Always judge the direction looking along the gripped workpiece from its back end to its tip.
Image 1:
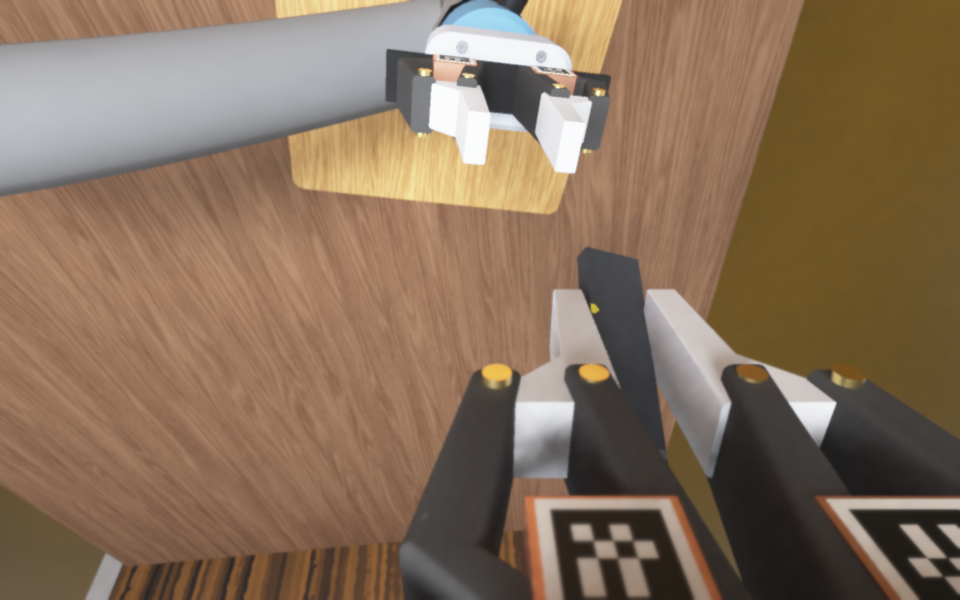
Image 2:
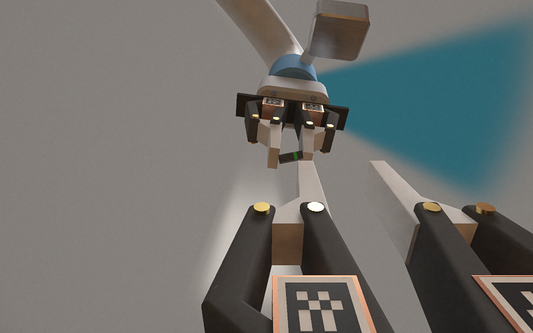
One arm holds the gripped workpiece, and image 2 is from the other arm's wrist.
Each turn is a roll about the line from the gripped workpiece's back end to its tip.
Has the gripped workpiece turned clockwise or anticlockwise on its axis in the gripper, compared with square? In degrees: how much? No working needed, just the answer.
Clockwise, 18.6 degrees
